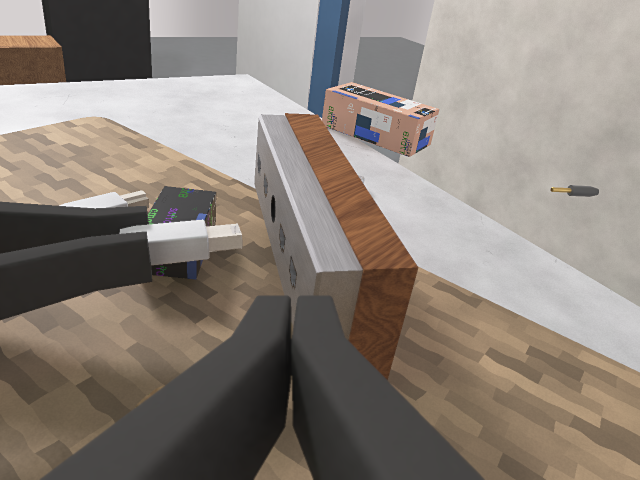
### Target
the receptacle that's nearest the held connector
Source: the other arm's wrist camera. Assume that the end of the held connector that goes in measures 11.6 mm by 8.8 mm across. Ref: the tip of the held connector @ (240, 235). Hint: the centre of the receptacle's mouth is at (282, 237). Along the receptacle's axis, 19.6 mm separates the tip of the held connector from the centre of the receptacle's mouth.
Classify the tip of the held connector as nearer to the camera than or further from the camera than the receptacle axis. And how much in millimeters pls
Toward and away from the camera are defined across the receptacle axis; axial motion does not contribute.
Can't tell exactly from this view: somewhere between 10.0 mm nearer and 1.0 mm further. I'd look again from closer, or from another side.

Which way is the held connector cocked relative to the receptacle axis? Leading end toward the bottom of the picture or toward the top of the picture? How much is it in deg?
up, 5°

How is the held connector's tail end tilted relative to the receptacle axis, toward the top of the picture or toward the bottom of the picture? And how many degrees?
down, 5°

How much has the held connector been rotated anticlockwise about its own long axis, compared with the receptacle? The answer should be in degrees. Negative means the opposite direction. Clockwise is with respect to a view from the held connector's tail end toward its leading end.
+5

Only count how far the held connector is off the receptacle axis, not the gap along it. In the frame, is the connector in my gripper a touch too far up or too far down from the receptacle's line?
up

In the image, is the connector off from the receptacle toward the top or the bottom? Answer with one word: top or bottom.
top
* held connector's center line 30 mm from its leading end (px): (172, 242)
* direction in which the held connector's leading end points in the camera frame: [0.95, -0.10, 0.28]
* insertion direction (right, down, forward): [0.96, -0.01, 0.26]
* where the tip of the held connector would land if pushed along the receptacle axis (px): (282, 234)
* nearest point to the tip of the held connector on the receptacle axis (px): (240, 238)
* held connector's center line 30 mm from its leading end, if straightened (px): (172, 236)
